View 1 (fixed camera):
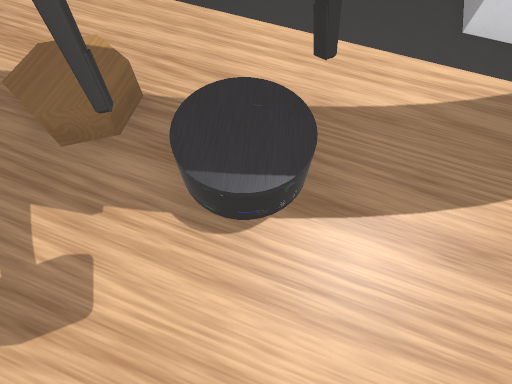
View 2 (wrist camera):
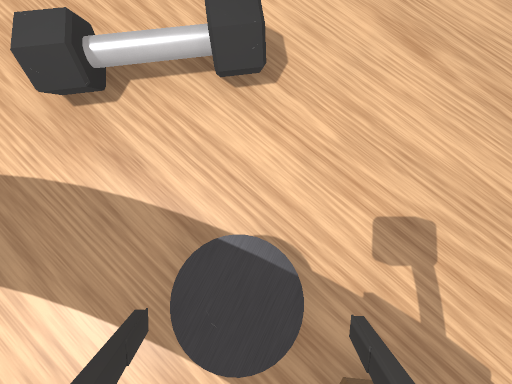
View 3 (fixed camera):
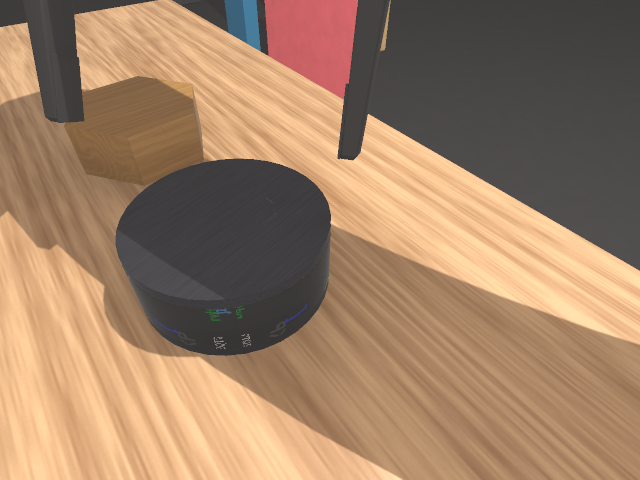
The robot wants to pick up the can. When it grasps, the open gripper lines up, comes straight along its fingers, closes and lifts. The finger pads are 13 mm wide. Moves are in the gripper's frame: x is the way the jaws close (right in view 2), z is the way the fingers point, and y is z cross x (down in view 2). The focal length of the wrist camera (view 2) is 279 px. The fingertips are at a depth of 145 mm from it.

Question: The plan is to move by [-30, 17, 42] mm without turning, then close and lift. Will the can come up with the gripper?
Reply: No
